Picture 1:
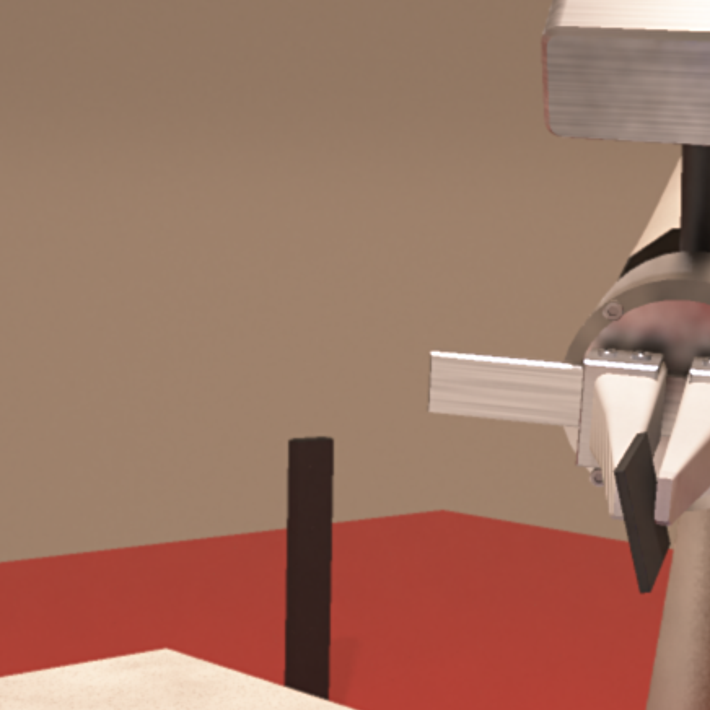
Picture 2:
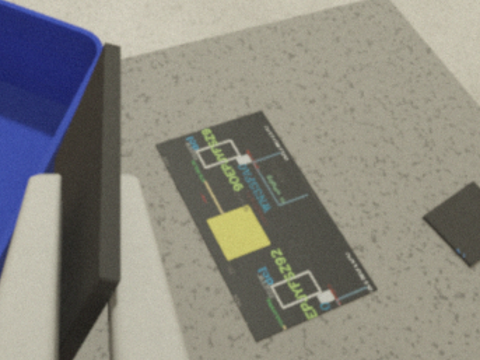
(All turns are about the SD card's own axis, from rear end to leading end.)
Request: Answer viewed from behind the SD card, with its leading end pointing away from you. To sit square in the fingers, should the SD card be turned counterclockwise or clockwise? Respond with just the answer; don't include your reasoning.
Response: Counterclockwise
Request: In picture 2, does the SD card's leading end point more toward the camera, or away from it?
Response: Away
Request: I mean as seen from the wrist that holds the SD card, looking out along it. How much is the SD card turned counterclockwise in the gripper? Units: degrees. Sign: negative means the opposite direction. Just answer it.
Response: -17
